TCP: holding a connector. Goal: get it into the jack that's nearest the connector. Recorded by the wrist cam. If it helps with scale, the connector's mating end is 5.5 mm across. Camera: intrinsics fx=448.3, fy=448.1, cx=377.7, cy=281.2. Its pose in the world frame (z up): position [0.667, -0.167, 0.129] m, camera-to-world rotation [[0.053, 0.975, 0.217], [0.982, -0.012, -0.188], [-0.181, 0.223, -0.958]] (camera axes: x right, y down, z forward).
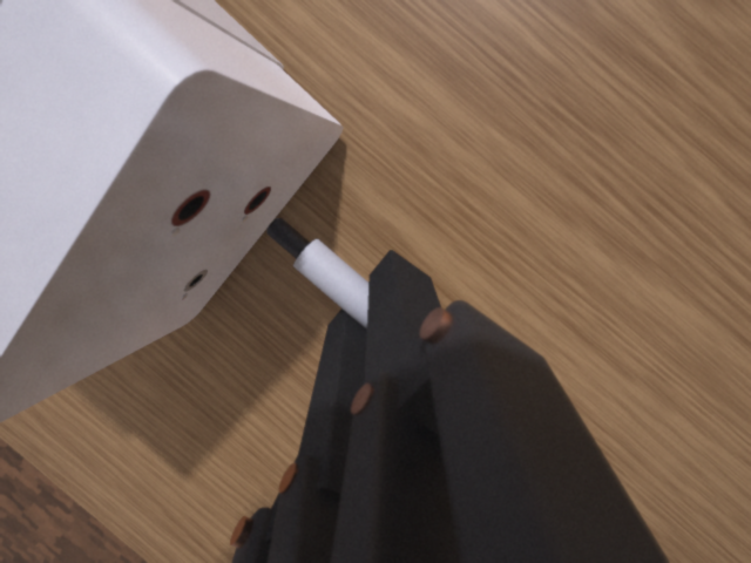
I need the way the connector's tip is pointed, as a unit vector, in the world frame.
[-0.67, -0.74, -0.04]
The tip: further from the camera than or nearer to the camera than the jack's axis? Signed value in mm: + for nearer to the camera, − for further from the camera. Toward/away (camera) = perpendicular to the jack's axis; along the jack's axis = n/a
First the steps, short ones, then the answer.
Tip at [272, 224], jack at [257, 200]
Gap along the axis ≈ 6.3 mm
Pushed straight in, it lands at [253, 206]
Its miss has a component of 1.4 px further from the camera
Scale that way ≈ 1.21 px/mm
Offset = 1.4 / 1.21 = 1.2 mm
Answer: -1.2
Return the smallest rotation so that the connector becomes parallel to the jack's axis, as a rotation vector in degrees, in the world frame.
[-1, 1, -3]
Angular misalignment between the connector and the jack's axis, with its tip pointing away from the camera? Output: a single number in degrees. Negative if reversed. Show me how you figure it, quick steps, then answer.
If it were straight, the connector would be seen about 77° from end-on
It's seen about 74° from end-on
Its tail end leans 77 - 74 = 3° nearer to the camera, so its tip points further from the camera
Answer: 3
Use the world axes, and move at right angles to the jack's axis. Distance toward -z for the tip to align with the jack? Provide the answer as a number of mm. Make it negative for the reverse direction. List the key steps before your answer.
Move toward the bottom of the picture ≈ -1.8 mm, along [0.66, -0.66, 0.34]
Move further from the camera ≈ -1.1 mm, along [0.24, -0.24, -0.94]
z: -1.8 × 0.34 + -1.1 × -0.94 = 0.4 mm
Answer: -0.4
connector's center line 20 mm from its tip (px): [333, 276]
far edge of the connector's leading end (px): [274, 225]
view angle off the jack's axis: 73 degrees
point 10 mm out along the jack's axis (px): [287, 228]
